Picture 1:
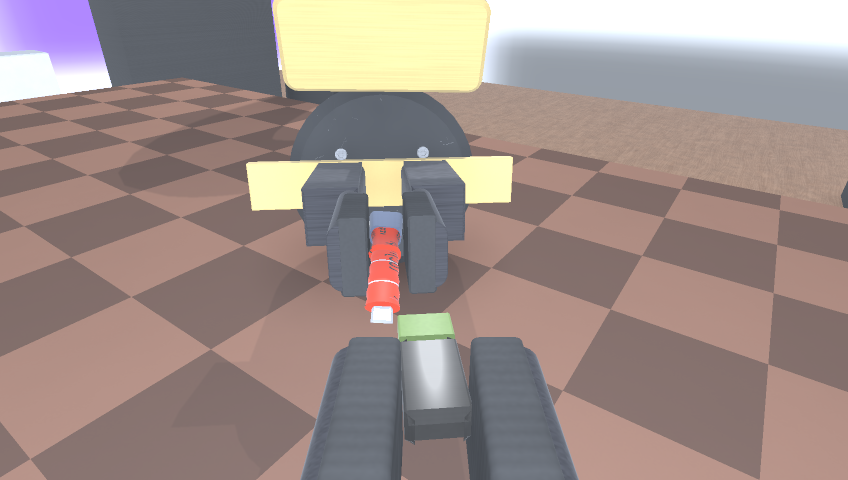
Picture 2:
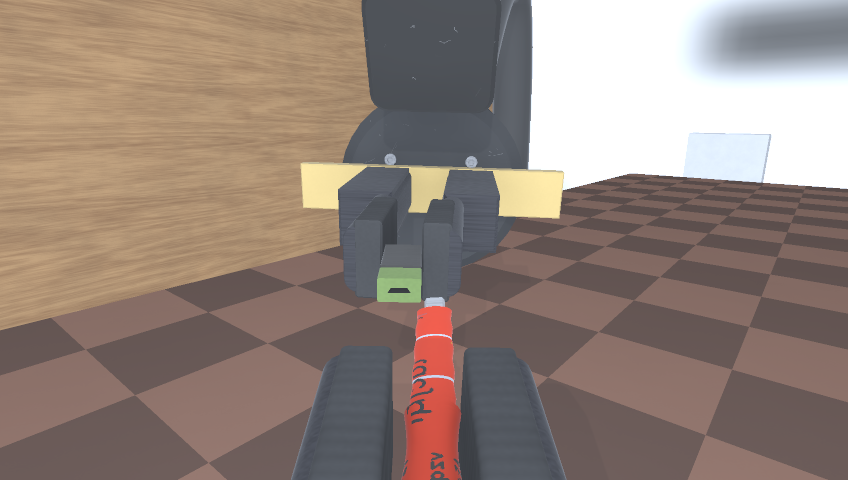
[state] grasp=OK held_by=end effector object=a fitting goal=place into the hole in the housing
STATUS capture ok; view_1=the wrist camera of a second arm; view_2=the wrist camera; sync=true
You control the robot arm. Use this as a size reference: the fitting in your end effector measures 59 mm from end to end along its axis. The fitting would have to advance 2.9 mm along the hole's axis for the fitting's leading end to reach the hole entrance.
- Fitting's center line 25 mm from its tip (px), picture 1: (384, 267)
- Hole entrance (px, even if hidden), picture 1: (423, 326)
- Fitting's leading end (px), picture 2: (434, 298)
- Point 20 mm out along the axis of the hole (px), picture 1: (415, 273)
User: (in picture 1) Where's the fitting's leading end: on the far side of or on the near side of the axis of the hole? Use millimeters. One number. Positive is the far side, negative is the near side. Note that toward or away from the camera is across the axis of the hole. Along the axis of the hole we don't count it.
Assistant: +0.1
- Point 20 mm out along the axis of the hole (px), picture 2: (393, 337)
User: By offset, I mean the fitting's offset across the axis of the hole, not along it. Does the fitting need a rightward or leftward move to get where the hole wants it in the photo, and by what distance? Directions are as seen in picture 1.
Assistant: Rightward, 7.4 mm
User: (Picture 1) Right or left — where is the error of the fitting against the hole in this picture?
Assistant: Left
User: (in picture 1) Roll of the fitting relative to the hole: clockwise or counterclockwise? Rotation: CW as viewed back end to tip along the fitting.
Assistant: Counterclockwise
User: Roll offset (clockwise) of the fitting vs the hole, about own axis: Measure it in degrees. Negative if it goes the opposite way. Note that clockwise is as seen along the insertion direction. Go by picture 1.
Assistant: -5.5
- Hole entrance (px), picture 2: (399, 290)
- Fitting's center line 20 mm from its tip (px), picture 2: (433, 357)
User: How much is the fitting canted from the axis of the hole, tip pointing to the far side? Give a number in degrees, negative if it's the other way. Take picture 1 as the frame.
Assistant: -4.6
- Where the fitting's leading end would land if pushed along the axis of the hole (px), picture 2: (434, 293)
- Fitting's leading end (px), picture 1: (381, 321)
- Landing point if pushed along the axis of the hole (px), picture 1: (382, 331)
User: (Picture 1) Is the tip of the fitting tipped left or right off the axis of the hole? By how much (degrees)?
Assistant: 1.4 degrees left
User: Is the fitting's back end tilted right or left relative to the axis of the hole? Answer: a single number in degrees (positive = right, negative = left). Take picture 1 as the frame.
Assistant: +1.4
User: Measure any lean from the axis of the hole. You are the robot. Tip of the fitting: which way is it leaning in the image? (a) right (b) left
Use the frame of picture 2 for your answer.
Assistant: a
